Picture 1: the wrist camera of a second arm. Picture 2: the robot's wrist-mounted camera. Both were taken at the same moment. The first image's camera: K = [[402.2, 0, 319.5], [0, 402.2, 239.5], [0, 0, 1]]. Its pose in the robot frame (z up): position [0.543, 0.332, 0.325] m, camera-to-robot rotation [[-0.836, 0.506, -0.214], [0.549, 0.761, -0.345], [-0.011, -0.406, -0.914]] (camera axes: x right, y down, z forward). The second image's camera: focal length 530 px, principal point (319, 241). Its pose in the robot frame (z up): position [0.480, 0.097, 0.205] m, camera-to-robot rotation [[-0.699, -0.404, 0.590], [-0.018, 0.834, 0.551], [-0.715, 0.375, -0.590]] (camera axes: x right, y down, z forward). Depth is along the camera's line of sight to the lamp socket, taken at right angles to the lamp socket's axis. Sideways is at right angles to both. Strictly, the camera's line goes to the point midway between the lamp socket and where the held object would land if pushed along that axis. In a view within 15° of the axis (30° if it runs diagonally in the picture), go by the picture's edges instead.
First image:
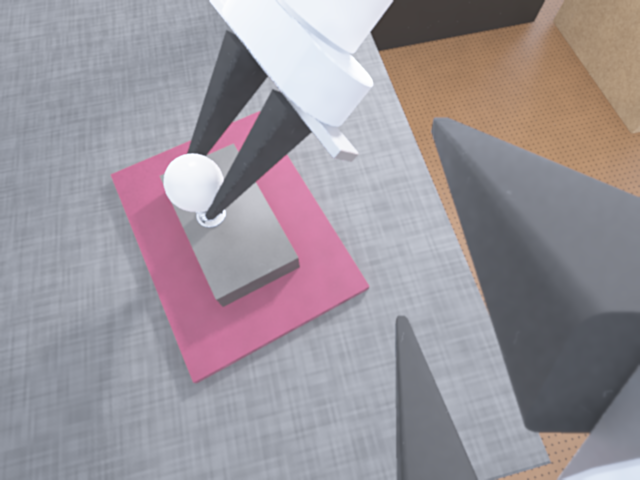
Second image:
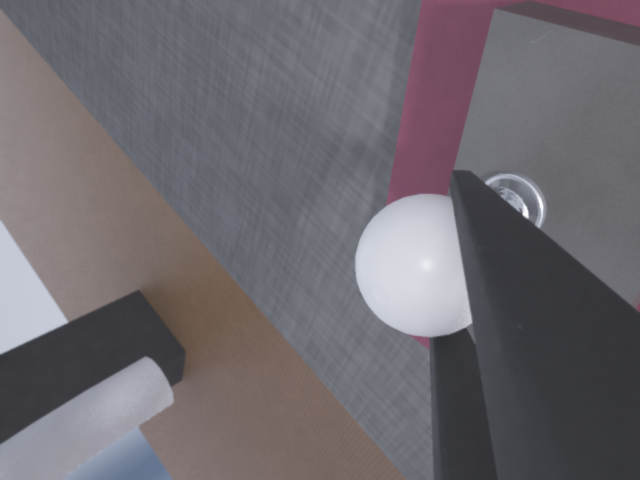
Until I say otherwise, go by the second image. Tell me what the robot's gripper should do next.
It's lined up and straight, so slide it straight in.
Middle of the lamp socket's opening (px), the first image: (210, 213)
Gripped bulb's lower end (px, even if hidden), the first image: (210, 211)
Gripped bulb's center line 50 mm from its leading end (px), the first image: (188, 172)
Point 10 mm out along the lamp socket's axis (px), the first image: (207, 206)
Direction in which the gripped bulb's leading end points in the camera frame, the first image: [0.01, 0.41, 0.91]
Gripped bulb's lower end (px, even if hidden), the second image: (503, 212)
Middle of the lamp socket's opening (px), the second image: (508, 207)
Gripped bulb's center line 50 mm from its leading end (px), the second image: (396, 284)
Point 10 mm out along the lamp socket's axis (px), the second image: (490, 219)
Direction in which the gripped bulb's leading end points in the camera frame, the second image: [0.71, -0.38, 0.59]
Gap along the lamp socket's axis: 3 mm
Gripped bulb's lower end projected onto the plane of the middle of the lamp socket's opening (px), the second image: (508, 209)
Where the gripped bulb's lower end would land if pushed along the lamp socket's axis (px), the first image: (211, 213)
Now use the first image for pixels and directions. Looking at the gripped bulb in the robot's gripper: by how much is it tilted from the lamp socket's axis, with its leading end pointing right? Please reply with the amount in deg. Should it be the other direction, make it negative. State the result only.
-0.1
